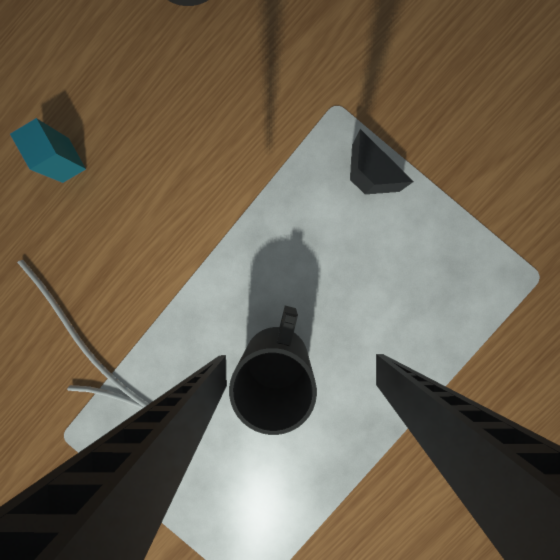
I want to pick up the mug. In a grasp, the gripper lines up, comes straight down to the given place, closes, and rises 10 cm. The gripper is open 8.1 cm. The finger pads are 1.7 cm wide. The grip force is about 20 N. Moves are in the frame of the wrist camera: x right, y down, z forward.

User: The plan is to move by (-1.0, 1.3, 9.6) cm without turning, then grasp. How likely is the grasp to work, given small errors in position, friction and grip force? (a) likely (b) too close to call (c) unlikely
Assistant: b

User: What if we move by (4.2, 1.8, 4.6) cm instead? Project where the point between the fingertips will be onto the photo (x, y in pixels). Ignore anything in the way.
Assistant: (352, 370)

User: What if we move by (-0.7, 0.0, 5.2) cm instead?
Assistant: (284, 344)

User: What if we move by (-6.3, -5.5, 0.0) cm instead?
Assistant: (184, 269)

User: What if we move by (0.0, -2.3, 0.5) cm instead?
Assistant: (299, 326)

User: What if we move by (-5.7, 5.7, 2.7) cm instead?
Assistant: (209, 441)

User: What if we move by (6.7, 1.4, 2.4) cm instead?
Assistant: (402, 377)

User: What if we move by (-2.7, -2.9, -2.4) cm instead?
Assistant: (243, 324)

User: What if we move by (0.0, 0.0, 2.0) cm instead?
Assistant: (297, 358)
